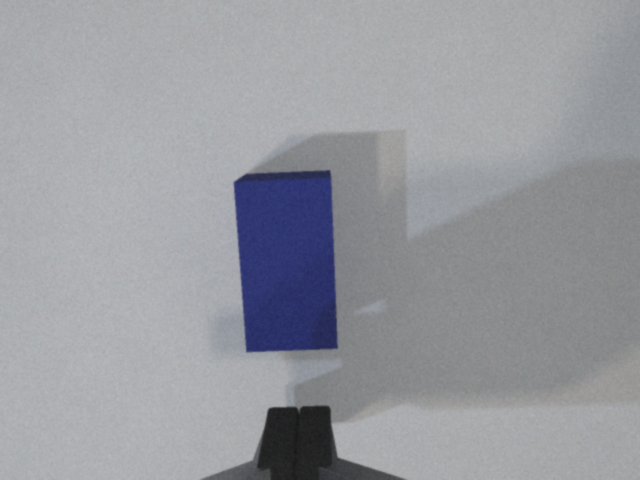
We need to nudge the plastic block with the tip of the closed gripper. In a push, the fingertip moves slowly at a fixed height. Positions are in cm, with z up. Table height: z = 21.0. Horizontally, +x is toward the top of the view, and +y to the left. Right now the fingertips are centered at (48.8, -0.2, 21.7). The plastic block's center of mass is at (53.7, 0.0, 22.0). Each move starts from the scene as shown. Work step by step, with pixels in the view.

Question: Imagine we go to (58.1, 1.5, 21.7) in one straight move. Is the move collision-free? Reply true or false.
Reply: Path of the gripper's tip: (300, 426) to (227, 81)
Height above the table: 0.7 cm to 0.7 cm
After 2.4 cm, a finger hits the plastic block at (254, 330).
Answer: false

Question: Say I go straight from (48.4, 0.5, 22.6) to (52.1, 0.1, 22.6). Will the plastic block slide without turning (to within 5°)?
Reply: Center of mass: (289, 257)
Path: (273, 457) to (283, 325)
The line of the push goes through the center of mass.
That leaves almost no lever to turn it.
Answer: Yes
